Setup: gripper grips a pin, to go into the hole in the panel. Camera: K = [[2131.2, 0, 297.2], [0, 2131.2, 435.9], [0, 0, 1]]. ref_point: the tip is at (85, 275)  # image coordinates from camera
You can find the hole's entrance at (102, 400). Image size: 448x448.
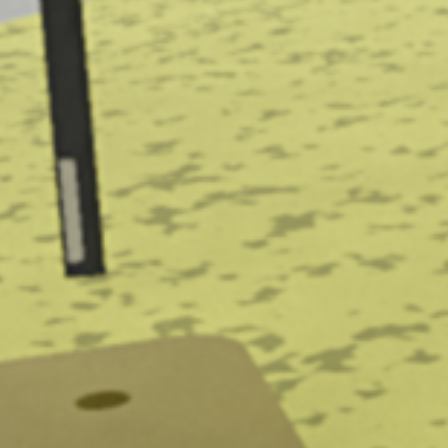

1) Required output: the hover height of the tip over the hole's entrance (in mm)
14 mm

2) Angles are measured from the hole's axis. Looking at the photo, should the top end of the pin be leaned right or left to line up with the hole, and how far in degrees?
Left, 2°

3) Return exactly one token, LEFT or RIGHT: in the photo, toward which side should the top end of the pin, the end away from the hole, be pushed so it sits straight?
LEFT

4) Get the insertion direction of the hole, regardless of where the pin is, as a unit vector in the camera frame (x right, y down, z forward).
[0.09, 0.93, 0.35]

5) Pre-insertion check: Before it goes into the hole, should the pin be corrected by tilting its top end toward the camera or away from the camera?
Its top end should be tilted 10° toward the camera.

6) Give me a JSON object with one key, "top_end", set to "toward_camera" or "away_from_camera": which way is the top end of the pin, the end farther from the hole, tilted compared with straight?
{"top_end": "away_from_camera"}

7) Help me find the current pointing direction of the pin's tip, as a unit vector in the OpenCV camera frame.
[0.07, 0.98, 0.17]

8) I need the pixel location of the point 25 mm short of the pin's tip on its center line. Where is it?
(63, 36)

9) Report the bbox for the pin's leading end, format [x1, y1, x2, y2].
[63, 273, 107, 278]

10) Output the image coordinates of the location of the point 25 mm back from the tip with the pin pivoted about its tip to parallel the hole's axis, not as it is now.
(54, 40)

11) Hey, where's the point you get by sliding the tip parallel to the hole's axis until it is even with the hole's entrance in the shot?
(101, 400)

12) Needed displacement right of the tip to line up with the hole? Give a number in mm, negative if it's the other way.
0

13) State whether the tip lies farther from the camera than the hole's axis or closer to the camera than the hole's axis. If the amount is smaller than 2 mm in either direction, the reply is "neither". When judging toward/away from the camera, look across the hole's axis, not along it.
neither
